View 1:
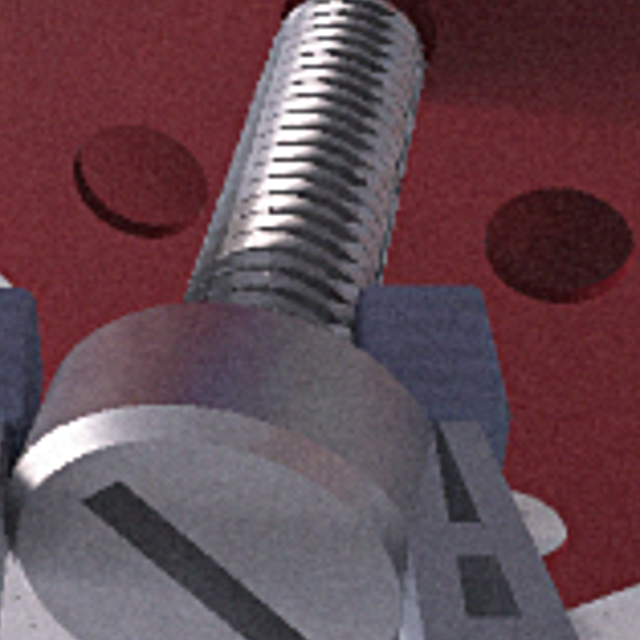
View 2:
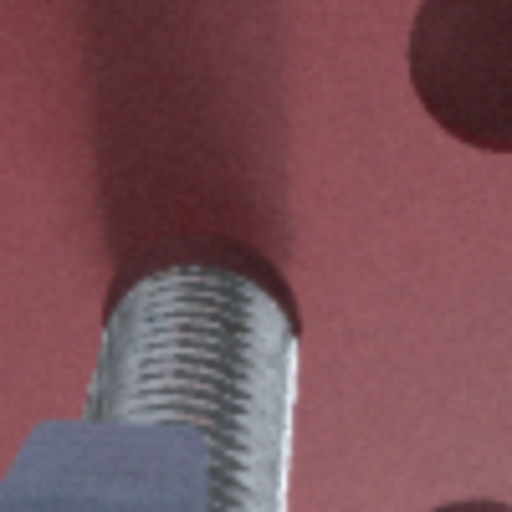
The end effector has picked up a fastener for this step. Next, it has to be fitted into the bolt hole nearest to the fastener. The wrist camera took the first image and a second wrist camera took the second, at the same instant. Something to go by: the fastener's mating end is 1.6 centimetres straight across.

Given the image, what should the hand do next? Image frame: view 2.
It's lined up and straight, so slide it straight in.
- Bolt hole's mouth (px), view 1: (358, 31)
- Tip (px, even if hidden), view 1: (350, 53)
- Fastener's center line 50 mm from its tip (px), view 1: (261, 375)
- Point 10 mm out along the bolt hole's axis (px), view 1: (341, 81)
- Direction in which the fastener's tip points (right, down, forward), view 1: [0.21, -0.62, 0.76]
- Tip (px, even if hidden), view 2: (201, 349)
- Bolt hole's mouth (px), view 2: (201, 324)
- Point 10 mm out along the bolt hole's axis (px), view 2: (192, 383)
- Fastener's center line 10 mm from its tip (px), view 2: (191, 406)
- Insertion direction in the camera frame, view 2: [0.00, -0.57, 0.82]
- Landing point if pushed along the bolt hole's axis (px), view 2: (204, 325)
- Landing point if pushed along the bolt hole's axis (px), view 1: (357, 33)
